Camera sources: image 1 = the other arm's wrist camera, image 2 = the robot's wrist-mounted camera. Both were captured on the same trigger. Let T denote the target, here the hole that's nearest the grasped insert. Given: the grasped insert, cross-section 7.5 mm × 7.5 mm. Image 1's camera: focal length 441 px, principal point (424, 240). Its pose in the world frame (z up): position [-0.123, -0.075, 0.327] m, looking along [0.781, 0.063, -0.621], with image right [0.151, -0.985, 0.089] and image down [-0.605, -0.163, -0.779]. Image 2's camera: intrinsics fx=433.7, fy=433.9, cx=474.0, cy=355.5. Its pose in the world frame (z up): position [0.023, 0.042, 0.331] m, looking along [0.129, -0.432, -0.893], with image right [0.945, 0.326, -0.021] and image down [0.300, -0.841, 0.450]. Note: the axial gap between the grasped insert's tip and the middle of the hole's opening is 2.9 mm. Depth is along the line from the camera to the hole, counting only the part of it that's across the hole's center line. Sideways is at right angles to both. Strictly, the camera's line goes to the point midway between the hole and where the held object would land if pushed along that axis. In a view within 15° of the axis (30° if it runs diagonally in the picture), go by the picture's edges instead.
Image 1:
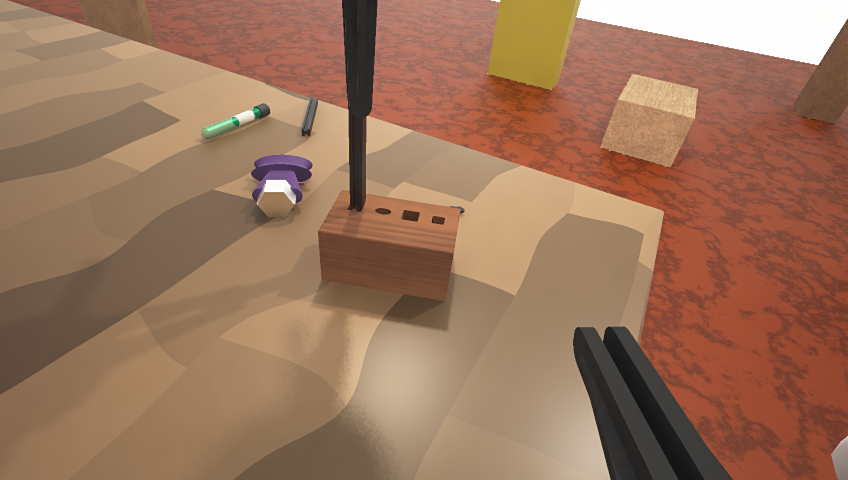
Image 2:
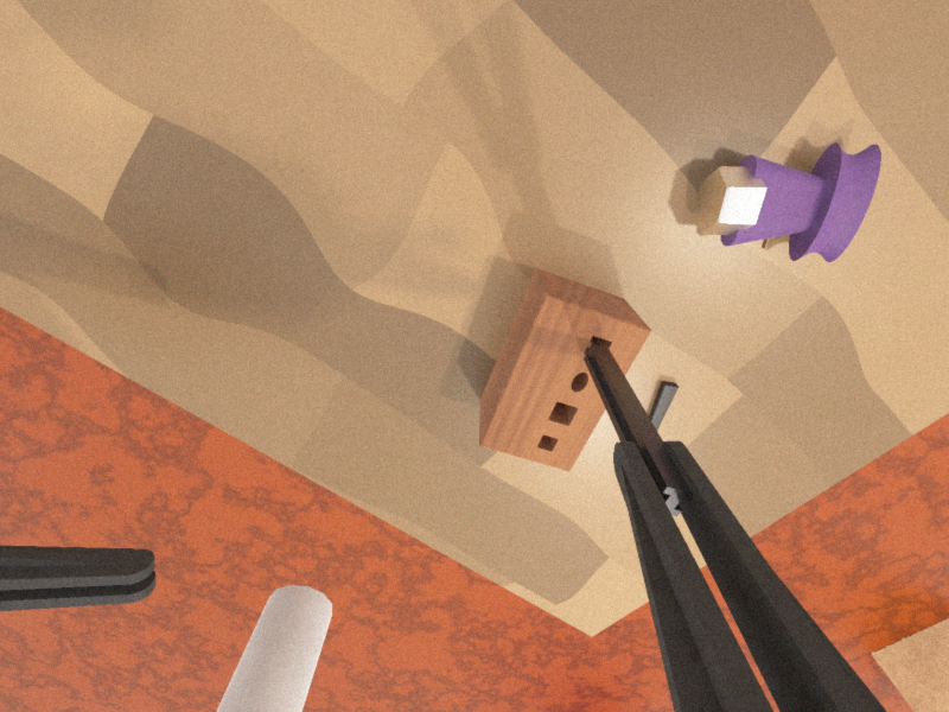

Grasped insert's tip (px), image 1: (357, 203)
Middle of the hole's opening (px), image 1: (355, 206)
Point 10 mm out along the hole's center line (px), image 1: (355, 192)
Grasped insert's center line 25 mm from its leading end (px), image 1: (357, 167)
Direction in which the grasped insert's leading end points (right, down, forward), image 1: [-0.09, 0.78, 0.62]
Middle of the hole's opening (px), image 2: (597, 348)
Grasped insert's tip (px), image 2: (596, 353)
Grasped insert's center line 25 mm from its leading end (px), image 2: (612, 386)
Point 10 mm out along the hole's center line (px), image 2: (604, 359)
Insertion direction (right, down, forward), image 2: [0.02, -0.45, 0.89]
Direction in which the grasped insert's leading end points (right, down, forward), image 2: [0.02, -0.45, 0.89]
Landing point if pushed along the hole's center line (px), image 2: (594, 350)
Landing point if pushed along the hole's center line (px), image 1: (357, 207)
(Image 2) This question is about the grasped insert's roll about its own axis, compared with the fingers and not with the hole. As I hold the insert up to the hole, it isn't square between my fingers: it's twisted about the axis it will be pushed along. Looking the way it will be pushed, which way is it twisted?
Clockwise
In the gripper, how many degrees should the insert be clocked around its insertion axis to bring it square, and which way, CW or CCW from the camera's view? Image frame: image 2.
23° CCW
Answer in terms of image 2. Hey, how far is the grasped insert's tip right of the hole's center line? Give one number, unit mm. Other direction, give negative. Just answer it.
-2
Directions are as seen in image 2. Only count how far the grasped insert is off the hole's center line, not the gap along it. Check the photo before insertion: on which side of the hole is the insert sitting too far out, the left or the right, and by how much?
The left, 2 mm
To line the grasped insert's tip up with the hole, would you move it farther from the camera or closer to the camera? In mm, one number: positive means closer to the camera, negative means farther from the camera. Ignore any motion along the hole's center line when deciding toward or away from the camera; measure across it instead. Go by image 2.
0
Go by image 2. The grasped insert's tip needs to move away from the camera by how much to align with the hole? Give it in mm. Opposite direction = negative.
0
